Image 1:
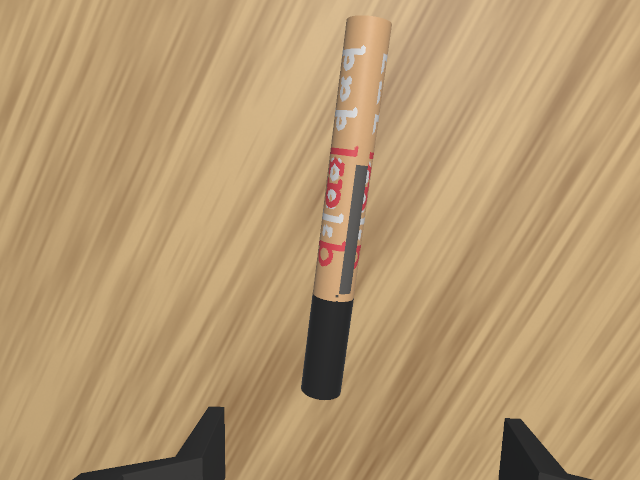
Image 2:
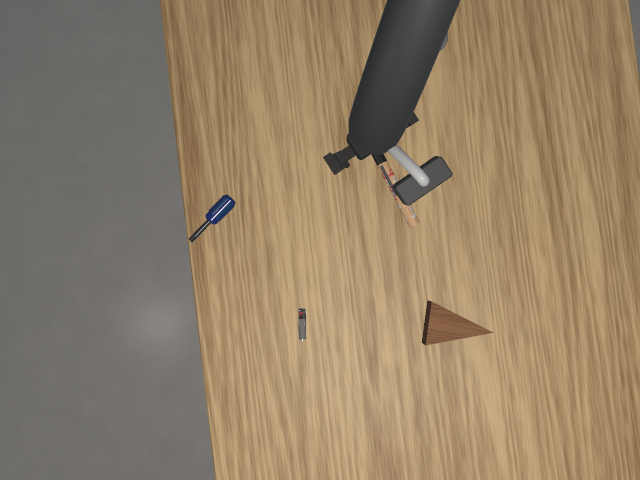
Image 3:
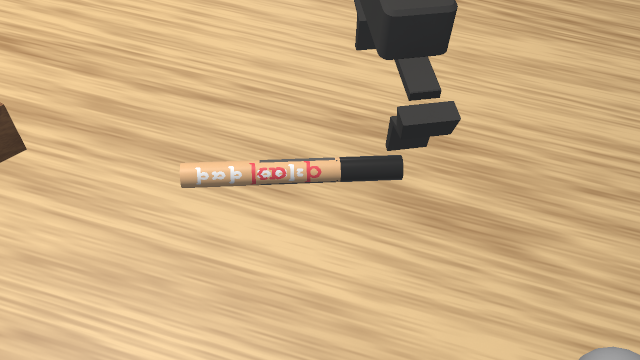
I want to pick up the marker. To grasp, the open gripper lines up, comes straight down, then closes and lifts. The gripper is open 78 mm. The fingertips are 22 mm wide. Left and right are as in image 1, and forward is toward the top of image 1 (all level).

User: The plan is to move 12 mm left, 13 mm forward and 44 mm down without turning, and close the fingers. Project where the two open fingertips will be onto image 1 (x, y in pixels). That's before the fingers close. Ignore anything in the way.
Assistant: (220, 339) and (430, 347)

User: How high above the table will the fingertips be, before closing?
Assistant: 19 mm

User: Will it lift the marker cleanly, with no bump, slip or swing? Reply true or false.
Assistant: false
